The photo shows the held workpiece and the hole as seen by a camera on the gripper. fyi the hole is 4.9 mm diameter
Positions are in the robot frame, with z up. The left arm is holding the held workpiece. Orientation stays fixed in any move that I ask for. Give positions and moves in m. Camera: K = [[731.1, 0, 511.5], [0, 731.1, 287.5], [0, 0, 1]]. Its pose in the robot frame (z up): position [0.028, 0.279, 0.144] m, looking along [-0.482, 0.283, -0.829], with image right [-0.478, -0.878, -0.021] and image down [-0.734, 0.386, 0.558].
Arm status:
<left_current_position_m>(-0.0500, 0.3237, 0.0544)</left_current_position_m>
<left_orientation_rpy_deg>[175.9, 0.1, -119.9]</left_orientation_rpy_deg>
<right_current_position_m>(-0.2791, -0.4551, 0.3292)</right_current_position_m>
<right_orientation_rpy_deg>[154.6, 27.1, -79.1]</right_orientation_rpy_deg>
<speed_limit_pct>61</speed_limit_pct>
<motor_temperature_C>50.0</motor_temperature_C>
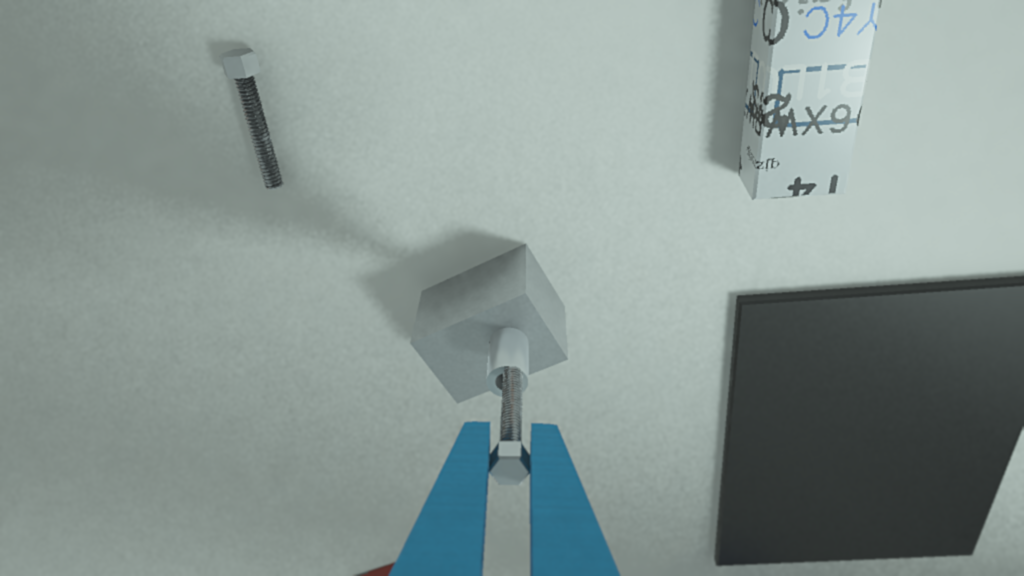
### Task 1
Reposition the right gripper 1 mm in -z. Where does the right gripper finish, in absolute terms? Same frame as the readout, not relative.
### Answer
(-0.2791, -0.4551, 0.3282)
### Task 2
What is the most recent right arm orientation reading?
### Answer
[154.6, 27.1, -79.1]
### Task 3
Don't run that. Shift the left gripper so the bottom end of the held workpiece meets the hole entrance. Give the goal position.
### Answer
(-0.0516, 0.3259, 0.0541)
